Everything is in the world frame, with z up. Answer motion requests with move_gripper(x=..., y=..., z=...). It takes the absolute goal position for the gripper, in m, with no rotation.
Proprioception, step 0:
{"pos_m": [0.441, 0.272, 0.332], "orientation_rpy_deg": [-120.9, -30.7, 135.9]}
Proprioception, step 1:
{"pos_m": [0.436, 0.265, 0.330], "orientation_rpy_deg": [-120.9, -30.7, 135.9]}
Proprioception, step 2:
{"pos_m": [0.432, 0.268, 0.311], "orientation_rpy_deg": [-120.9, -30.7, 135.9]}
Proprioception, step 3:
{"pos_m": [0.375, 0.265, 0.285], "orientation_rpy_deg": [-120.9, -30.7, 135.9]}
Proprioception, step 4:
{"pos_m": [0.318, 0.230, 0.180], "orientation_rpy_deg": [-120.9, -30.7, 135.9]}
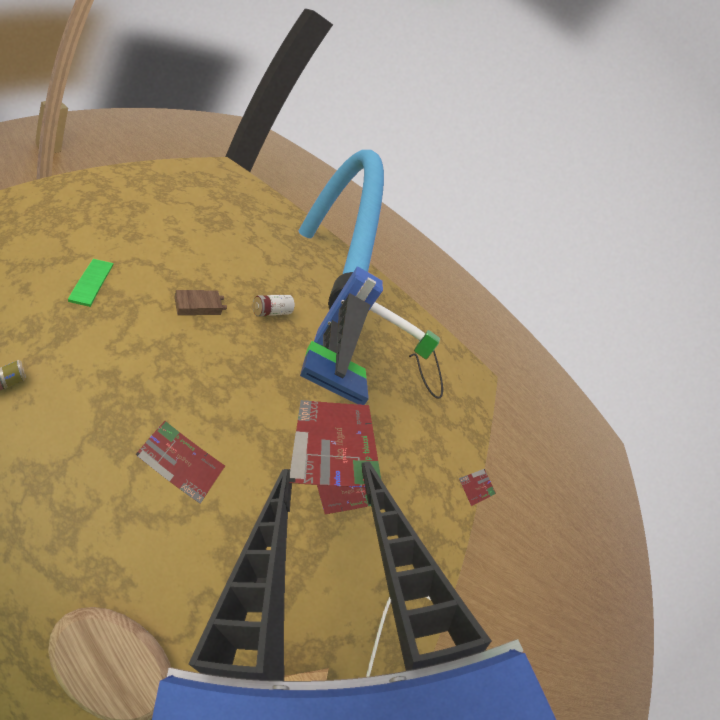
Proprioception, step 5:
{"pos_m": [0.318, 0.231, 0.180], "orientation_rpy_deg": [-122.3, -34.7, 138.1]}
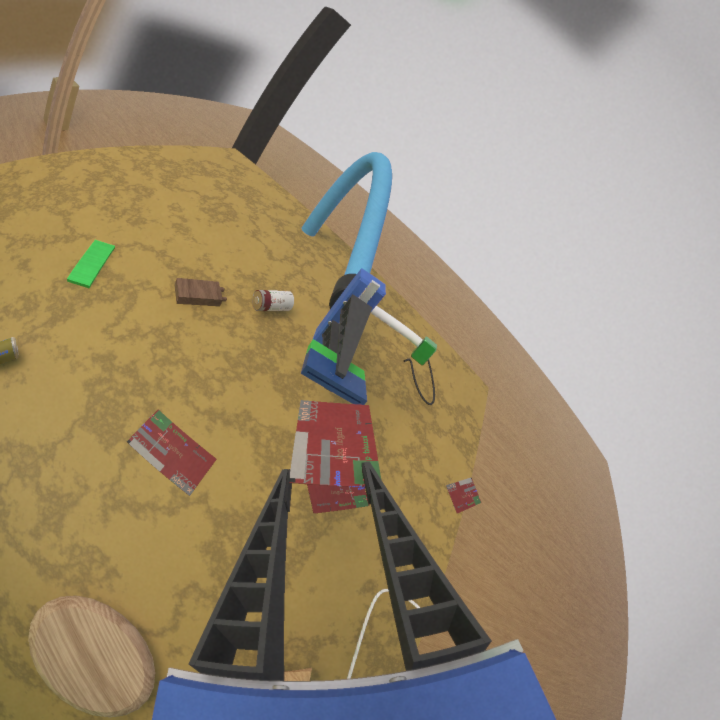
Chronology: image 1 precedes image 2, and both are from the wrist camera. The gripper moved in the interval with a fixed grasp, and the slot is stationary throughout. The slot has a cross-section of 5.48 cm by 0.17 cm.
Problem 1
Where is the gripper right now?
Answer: [0.318, 0.231, 0.180]
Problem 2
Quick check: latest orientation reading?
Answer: [-122.3, -34.7, 138.1]
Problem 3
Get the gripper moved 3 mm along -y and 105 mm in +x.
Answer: move_gripper(x=0.423, y=0.228, z=0.180)
